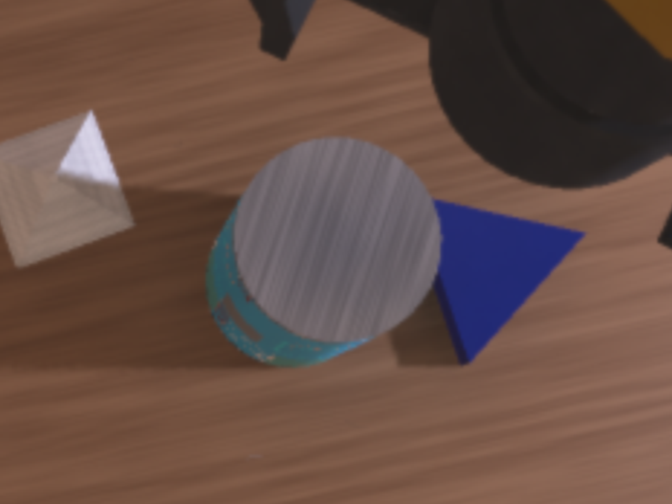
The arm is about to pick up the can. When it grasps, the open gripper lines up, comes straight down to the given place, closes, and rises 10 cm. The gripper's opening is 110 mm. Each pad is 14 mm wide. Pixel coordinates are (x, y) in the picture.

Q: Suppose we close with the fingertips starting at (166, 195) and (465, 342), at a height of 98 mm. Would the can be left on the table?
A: No
